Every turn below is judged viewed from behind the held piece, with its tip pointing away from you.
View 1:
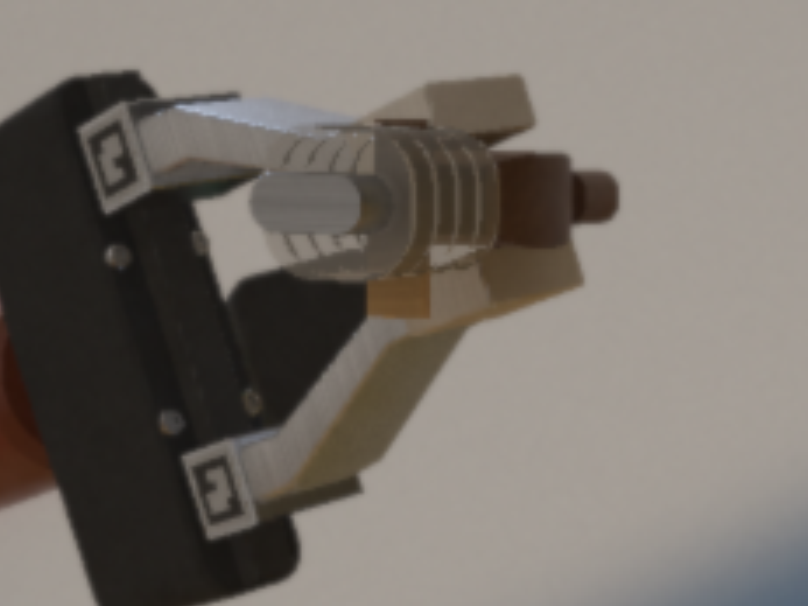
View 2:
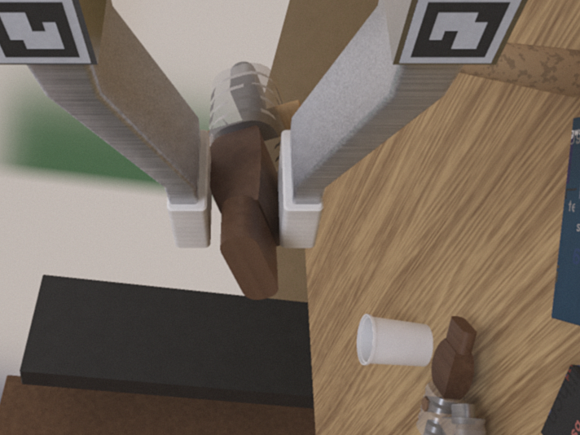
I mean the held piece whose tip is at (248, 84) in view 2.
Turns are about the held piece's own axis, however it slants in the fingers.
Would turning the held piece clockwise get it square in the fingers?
yes
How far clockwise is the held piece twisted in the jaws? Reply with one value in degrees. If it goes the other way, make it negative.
-19
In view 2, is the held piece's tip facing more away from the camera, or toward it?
away
